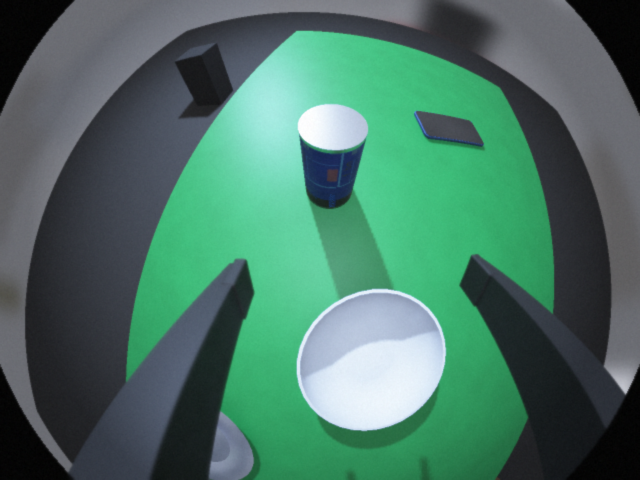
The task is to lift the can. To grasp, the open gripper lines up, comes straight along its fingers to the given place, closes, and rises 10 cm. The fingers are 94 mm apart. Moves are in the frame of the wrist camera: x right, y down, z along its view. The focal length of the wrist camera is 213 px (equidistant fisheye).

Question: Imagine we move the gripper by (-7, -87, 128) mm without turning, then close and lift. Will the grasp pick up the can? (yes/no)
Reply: no

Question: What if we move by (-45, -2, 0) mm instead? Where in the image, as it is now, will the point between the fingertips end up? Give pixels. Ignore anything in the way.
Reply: (255, 271)

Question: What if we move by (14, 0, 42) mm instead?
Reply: (376, 264)
